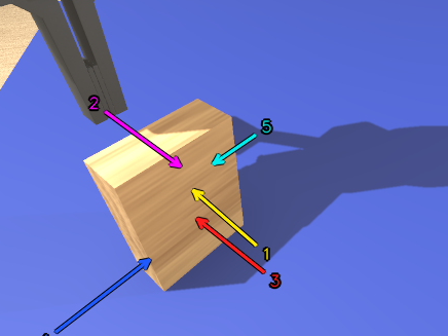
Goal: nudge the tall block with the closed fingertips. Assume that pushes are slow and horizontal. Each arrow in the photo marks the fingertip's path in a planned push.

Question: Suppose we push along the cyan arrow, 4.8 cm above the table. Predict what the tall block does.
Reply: It slides along with almost no turn.
